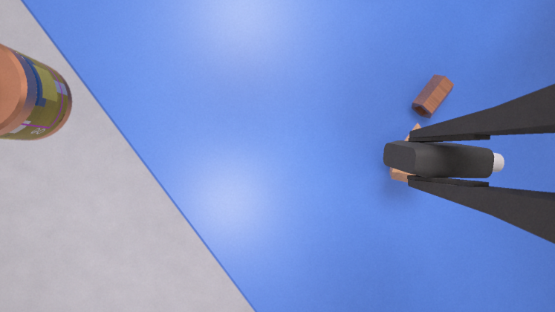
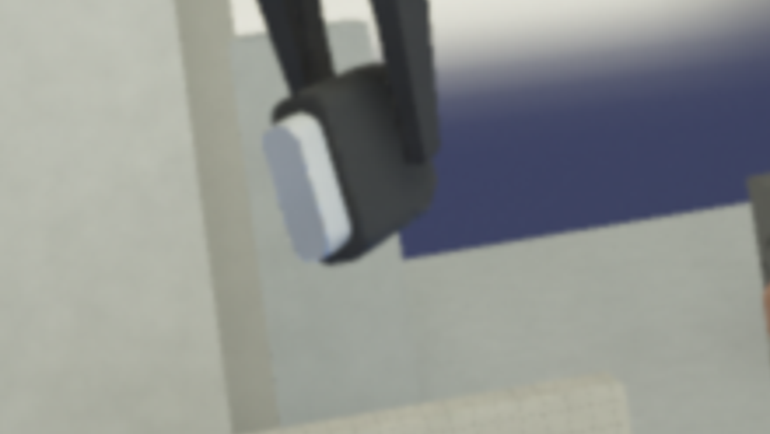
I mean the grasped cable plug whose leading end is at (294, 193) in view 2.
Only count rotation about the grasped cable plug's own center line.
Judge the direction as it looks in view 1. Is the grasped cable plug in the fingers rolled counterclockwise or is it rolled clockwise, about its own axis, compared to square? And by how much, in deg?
Clockwise, 7 degrees
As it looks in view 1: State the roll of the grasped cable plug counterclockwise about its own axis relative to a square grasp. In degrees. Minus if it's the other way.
-7
